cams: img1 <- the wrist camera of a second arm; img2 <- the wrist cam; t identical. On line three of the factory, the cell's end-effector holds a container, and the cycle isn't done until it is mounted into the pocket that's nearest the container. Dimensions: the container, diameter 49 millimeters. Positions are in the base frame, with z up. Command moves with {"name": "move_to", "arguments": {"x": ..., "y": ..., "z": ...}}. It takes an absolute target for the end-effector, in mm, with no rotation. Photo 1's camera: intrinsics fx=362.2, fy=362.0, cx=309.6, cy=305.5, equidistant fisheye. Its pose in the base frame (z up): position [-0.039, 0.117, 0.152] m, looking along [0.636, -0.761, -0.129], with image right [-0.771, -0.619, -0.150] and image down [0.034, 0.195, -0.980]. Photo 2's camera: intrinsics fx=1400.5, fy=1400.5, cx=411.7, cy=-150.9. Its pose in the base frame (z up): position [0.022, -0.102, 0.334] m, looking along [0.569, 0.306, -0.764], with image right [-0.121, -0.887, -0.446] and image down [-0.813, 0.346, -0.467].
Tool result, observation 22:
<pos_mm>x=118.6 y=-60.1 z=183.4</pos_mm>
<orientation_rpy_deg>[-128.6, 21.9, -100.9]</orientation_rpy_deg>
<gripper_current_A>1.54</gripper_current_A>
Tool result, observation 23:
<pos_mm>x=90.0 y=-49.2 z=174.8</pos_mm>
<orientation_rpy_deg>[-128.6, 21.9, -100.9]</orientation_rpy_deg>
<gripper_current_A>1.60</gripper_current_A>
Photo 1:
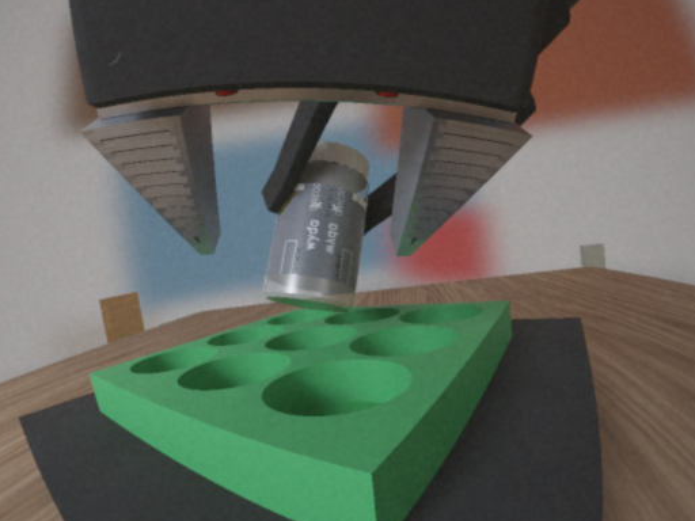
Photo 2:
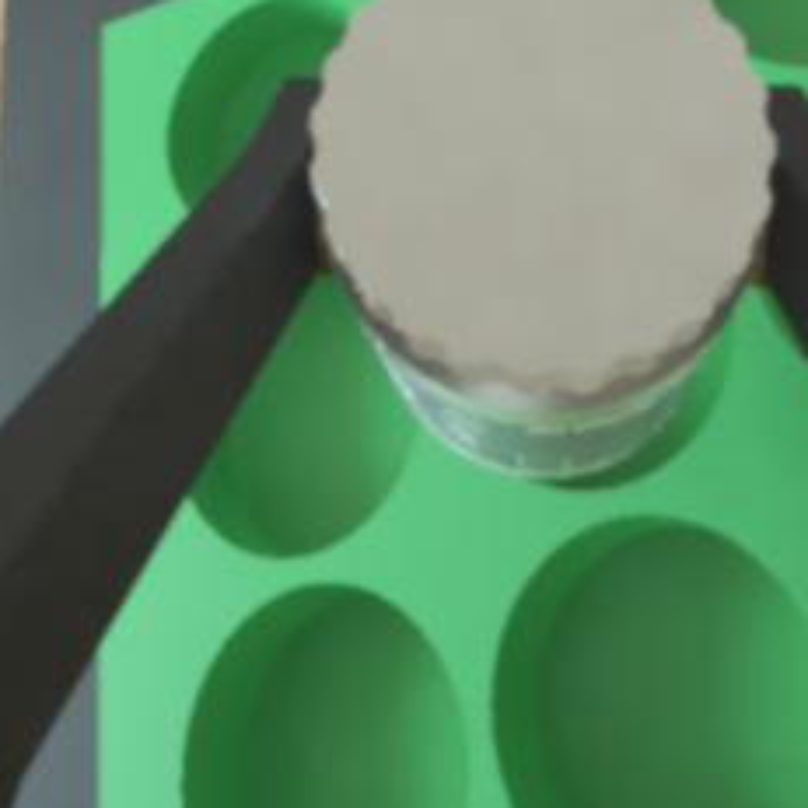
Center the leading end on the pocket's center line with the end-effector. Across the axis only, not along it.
{"name": "move_to", "arguments": {"x": 91.2, "y": -49.4, "z": 174.8}}

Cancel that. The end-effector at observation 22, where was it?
x=118.6 y=-60.1 z=183.4
